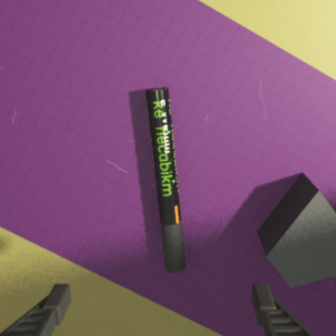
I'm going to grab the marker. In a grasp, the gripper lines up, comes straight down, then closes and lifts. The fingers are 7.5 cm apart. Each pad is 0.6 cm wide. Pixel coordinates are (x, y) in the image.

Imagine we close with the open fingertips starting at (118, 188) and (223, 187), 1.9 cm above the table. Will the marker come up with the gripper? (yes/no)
no
